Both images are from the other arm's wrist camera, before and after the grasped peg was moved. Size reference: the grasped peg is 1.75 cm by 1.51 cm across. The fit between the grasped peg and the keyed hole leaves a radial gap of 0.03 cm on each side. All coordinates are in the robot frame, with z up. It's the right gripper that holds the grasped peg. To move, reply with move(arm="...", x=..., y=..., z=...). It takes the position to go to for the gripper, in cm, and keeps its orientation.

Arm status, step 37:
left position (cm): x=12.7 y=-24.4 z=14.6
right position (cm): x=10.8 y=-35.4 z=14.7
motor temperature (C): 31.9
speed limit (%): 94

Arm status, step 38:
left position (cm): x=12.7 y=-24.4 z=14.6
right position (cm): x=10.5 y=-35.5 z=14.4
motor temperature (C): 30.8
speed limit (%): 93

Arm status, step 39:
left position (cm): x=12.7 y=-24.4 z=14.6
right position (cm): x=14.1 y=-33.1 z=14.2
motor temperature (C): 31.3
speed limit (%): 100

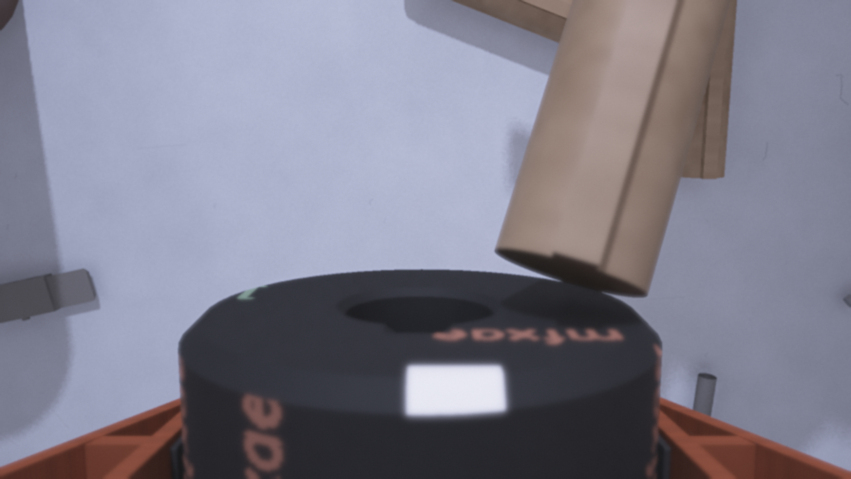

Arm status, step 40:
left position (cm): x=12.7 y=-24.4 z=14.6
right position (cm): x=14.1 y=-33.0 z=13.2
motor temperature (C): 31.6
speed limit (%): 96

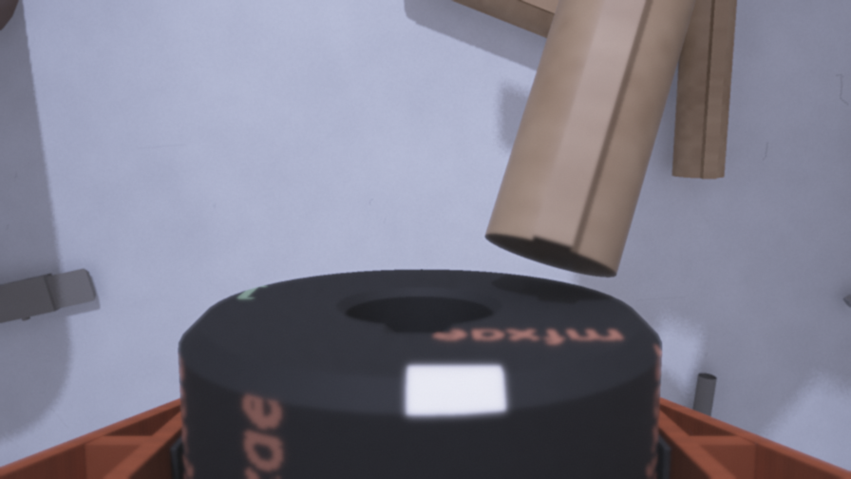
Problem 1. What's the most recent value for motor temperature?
31.6 C
